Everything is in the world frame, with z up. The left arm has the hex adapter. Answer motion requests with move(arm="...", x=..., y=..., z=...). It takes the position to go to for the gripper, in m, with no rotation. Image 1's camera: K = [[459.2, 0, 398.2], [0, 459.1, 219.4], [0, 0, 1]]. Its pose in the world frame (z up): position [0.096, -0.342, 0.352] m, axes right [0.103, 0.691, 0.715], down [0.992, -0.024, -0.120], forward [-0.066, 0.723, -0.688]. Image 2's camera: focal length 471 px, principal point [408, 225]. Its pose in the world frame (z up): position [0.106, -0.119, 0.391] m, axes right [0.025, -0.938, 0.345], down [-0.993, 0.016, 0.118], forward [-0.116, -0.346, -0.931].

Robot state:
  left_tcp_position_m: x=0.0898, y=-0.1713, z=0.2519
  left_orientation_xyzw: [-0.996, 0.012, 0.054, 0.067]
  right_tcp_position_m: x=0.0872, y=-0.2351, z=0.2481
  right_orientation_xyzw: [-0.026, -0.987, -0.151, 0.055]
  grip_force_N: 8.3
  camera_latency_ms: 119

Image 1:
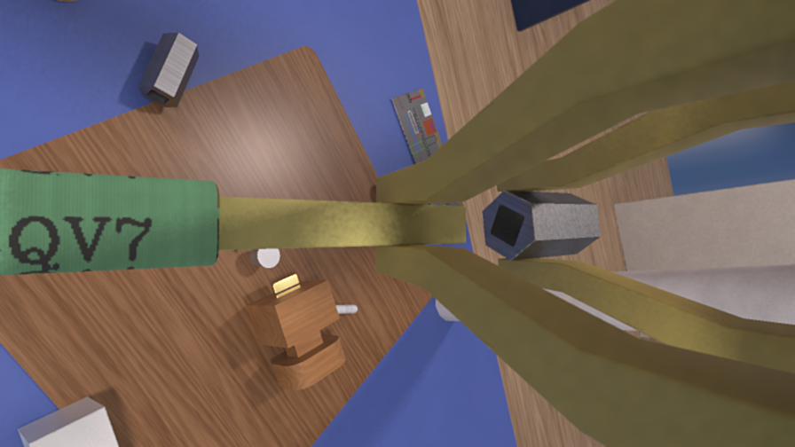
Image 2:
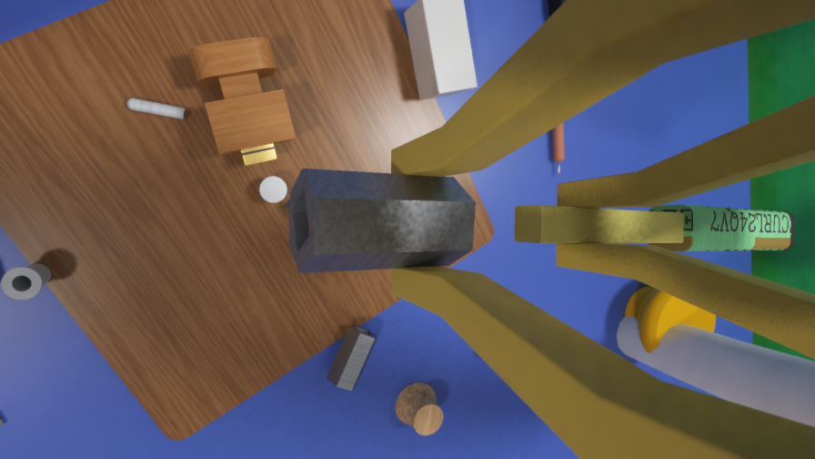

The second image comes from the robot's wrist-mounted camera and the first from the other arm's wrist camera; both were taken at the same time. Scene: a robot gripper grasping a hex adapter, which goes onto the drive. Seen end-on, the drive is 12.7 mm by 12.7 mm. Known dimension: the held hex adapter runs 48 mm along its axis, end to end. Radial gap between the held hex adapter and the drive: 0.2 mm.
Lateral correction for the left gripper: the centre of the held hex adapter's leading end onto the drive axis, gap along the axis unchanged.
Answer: move(arm="left", x=0.0899, y=-0.1715, z=0.2534)
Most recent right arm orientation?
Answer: [-0.026, -0.987, -0.151, 0.055]
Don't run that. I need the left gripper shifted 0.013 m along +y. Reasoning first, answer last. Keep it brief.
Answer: Now at x=0.0898, y=-0.1713, z=0.2519
Move by x=0.0000, y=0.0130, z=0.0000
x: 0.0898 + 0.0000 = 0.0898
y: -0.1713 + 0.0130 = -0.1583
z: 0.2519 + 0.0000 = 0.2519
=> move(arm="left", x=0.0898, y=-0.1583, z=0.2519)
